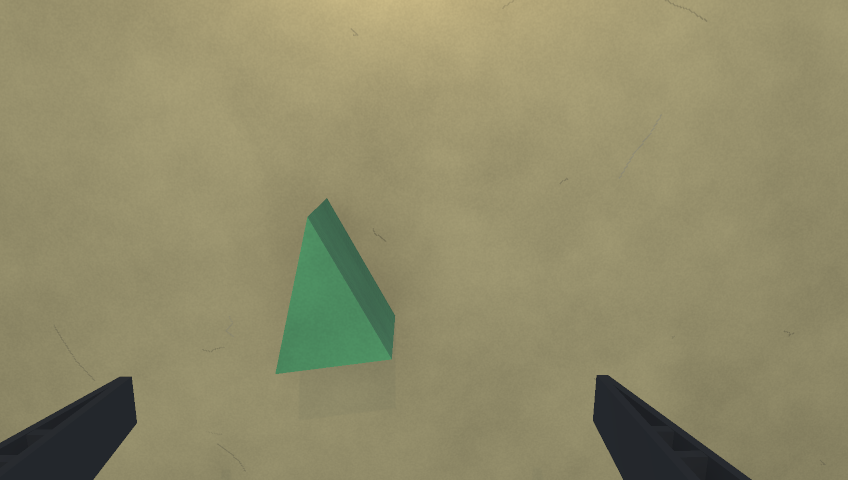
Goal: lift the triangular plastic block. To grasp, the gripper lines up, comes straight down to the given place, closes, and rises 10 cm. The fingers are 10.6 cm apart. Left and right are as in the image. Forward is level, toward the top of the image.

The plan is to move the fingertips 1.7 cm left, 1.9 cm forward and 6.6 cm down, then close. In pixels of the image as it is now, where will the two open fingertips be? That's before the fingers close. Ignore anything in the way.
(173, 252) and (487, 252)

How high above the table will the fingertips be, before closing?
0.7 cm

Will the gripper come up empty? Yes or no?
No

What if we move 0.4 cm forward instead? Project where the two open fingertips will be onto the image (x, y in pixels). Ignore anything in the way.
(132, 383) and (595, 382)

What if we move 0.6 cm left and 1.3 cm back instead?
(115, 452) and (566, 449)

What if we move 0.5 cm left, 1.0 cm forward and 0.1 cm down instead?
(108, 356) and (572, 355)

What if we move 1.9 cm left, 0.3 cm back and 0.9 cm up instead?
(25, 432) and (519, 429)

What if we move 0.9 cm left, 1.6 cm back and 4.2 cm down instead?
(178, 378) and (520, 377)

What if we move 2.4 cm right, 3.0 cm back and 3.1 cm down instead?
(280, 439) and (635, 437)
